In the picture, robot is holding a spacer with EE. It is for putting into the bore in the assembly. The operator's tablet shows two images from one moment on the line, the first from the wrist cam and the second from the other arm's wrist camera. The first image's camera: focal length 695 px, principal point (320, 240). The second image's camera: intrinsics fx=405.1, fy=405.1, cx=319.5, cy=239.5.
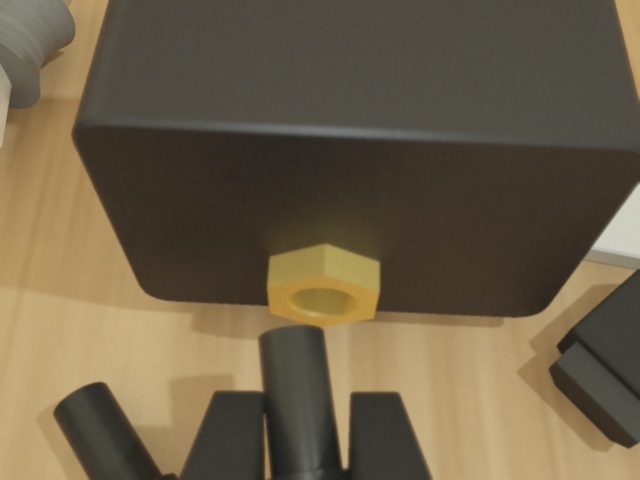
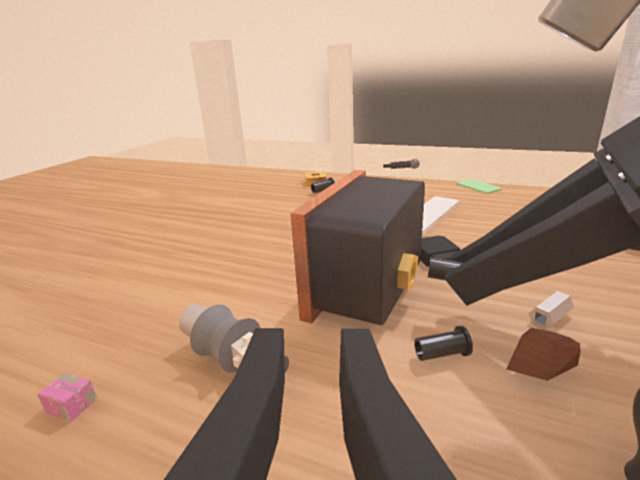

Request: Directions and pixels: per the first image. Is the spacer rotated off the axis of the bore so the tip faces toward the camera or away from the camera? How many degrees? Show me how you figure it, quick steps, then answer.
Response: If it were straight, the spacer would be seen about 68° from end-on
It's seen about 73° from end-on
Its tail end leans 73 - 68 = 5° away from the camera, so its tip points toward the camera
=> 5 degrees toward
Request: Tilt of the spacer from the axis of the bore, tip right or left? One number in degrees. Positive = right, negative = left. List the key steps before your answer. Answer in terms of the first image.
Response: Tip at (291, 335)
20 mm back along its center line: (303, 443)
If it were straight, that would be at (283, 442)
The difference has a component of 19.6 px right
At about 5.66 px/mm, that's 19.6 / 5.66 = 3.5 mm
Its tail end leans asin(3.5 / 20) = 10° that way, so its tip points left
=> -10
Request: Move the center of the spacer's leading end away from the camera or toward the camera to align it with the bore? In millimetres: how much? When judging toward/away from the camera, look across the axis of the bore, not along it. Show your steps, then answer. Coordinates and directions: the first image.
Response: The first image: tip at (291, 335), bore at (322, 303)
The second image: tip at (429, 267), bore at (413, 272)
Let g be the gap along the axis, d the offset away from the first image's camera, and s the offset to the right in the first image
s ≈ -5.9 mm
In the first image it looks 6.4 mm out along the axis: 0.91 g + 0.42 d + 0.01 s = 6.4
In the second image it looks -4.9 mm across the axis (down is positive): 0.87 d - 0.49 s = -4.9
Solving: g = 11.2 mm, d = -9.0 mm
=> 9.0 mm away
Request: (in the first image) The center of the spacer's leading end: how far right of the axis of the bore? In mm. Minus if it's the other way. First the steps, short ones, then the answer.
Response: Tip at (291, 335), bore at (322, 303)
Gap along the axis ≈ 11.2 mm
Pushed straight in, it lands at (294, 282)
Its miss has a component of 28.8 px left
Scale that way ≈ 4.92 px/mm
Offset = 28.8 / 4.92 = 5.9 mm
=> -5.9
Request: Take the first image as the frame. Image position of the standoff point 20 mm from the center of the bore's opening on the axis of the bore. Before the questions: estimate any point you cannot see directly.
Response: (318, 396)
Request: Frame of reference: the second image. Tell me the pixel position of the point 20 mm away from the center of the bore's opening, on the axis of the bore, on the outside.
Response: (444, 278)
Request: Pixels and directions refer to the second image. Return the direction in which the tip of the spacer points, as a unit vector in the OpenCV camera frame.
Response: [-0.96, -0.16, 0.25]
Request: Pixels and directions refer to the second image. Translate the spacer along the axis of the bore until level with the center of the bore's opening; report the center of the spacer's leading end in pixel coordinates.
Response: (411, 264)
